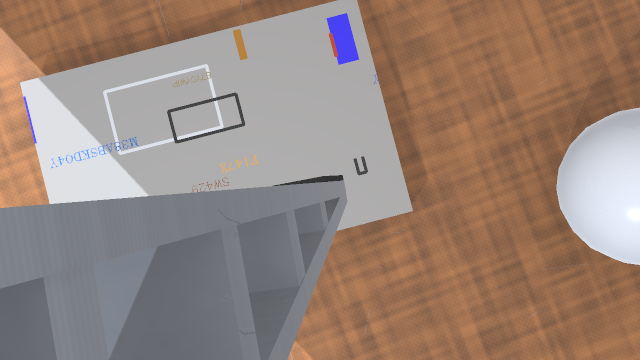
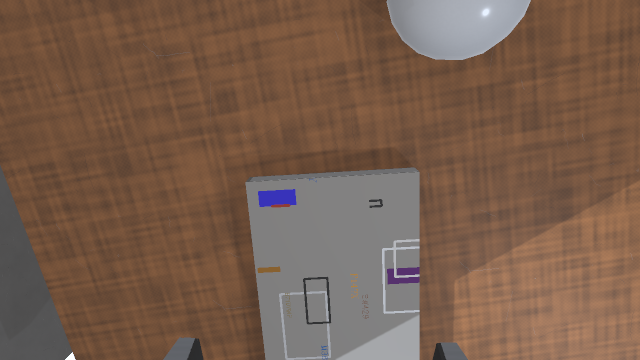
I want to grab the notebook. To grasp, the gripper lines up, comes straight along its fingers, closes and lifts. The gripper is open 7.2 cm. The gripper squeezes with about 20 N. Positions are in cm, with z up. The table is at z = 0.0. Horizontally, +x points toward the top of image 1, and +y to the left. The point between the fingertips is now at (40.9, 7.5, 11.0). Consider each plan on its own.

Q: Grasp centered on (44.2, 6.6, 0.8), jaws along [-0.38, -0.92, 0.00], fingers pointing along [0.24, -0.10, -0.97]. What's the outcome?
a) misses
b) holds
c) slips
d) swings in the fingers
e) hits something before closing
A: c

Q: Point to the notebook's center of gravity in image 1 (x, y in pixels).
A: (218, 147)

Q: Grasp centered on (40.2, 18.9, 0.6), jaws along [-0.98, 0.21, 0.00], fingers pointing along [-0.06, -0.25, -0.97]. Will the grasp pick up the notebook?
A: No.
